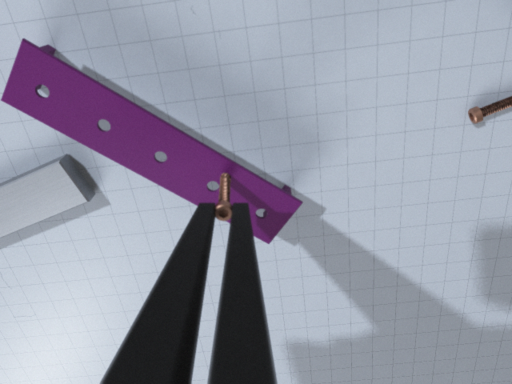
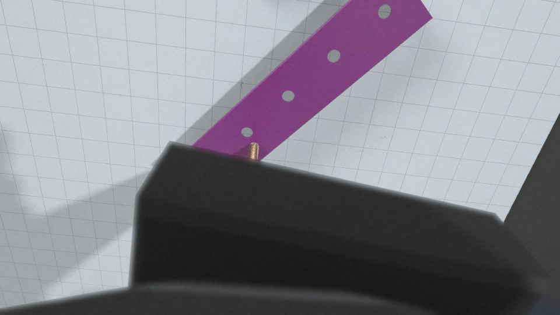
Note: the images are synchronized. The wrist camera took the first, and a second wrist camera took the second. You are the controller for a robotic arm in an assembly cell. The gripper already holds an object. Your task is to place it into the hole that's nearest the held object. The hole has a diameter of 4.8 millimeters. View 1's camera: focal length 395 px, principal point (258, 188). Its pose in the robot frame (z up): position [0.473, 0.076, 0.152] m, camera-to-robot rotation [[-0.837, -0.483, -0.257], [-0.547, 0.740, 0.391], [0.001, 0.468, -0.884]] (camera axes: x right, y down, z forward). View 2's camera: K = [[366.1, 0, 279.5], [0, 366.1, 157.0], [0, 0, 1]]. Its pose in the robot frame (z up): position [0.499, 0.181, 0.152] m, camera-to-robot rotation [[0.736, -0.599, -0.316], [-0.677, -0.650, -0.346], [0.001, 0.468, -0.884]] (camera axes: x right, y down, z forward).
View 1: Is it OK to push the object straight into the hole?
Not yet. Tilt the object's tail end 3° left, pivoting on its leading end. Shift the object 4 mm left and 5 mm to the far side. Then push it straight in.
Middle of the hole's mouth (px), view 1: (212, 186)
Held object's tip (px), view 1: (225, 177)
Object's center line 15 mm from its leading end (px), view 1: (224, 196)
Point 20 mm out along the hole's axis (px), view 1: (207, 213)
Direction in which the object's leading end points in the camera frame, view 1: [-0.05, -0.47, 0.88]
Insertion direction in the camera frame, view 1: [0.00, -0.47, 0.88]
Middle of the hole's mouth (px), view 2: (246, 132)
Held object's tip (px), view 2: (254, 146)
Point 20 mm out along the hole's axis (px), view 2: (242, 156)
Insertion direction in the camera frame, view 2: [0.00, -0.47, 0.88]
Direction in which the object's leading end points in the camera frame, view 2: [0.01, -0.51, 0.86]
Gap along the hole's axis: 0 mm
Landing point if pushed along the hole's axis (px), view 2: (254, 146)
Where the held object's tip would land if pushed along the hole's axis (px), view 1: (225, 176)
